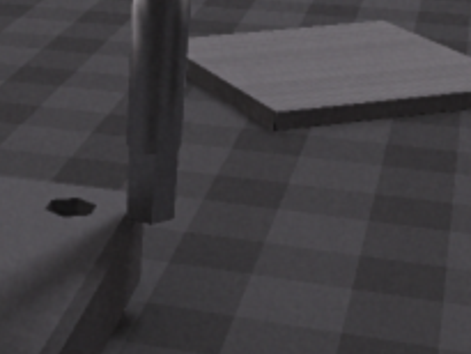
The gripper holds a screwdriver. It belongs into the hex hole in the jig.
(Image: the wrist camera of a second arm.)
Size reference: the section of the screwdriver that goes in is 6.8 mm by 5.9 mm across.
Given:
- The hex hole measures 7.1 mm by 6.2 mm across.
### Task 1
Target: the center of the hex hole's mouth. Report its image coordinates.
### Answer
(70, 207)
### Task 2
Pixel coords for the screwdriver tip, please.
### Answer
(149, 214)
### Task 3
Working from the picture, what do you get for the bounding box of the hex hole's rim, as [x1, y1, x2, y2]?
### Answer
[45, 197, 96, 217]
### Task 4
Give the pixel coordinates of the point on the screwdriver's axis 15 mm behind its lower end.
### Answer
(156, 105)
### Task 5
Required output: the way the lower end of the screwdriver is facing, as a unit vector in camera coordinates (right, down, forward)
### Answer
[0.03, 0.87, 0.50]
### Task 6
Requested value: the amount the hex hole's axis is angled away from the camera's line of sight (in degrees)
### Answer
68
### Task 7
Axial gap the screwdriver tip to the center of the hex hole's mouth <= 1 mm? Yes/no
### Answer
yes
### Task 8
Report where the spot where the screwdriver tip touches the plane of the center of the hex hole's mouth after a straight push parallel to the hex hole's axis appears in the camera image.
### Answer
(149, 217)
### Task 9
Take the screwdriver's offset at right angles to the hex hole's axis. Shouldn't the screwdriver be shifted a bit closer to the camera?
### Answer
No
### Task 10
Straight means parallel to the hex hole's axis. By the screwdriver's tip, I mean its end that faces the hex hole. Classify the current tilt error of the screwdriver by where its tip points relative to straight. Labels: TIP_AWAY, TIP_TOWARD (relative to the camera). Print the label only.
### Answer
TIP_AWAY
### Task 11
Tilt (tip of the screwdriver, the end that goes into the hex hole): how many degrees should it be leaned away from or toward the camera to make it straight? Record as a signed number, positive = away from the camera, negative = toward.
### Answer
-5°
